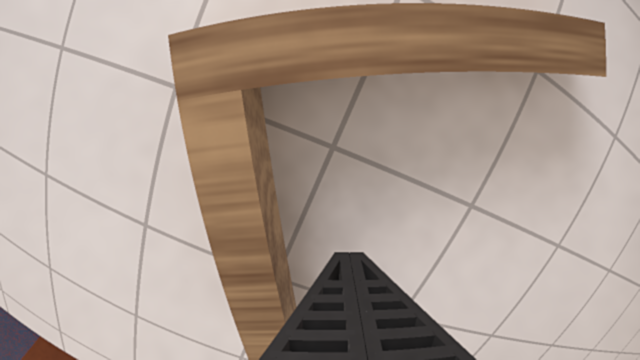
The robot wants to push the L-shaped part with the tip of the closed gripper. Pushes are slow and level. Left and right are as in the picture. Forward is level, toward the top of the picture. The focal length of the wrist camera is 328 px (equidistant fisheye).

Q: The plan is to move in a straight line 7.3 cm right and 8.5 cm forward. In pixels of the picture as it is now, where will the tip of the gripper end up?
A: (556, 33)

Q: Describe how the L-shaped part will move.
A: It slides, and turns counterclockwise by about 10° (seen from above).
